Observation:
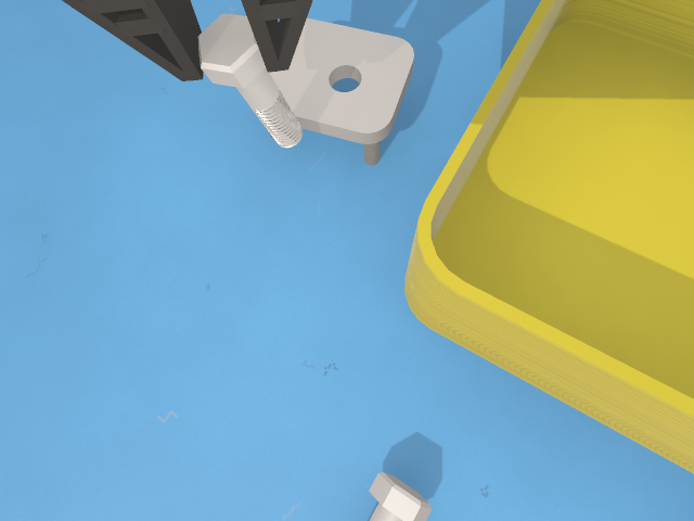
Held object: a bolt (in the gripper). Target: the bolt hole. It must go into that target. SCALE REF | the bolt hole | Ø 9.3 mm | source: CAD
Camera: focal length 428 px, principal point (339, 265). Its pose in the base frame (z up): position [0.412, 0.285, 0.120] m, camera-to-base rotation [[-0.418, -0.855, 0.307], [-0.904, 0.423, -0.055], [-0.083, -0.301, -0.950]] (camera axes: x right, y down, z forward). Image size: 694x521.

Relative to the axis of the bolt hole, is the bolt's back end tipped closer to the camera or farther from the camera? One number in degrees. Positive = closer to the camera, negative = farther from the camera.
2

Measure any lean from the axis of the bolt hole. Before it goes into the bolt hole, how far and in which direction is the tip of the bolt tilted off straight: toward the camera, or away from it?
2° away from the camera

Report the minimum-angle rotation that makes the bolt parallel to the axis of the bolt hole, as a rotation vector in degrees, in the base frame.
[9, 0, 0]

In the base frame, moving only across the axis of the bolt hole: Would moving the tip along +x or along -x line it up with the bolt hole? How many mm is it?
11.2 mm +x

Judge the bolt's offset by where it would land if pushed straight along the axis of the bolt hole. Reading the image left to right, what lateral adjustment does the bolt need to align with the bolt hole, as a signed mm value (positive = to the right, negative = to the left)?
+18.1 mm

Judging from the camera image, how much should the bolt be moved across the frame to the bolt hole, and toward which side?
18.1 mm toward the right

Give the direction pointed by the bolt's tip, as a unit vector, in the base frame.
[0.00, -0.16, -0.99]

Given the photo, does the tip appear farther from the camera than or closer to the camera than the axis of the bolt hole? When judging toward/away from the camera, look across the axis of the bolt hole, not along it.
closer

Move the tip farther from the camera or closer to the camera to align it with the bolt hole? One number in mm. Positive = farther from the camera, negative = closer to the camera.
16.2

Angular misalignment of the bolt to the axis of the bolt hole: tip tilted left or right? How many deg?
9° right

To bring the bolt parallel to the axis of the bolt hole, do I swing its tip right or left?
left
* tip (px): (289, 135)
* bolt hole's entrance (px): (345, 78)
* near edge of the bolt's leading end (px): (291, 147)
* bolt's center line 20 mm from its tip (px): (258, 88)
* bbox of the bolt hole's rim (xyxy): [328, 65, 361, 92]
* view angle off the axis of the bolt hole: 41°
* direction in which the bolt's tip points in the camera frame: [0.23, 0.23, 0.95]
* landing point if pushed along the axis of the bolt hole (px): (290, 139)
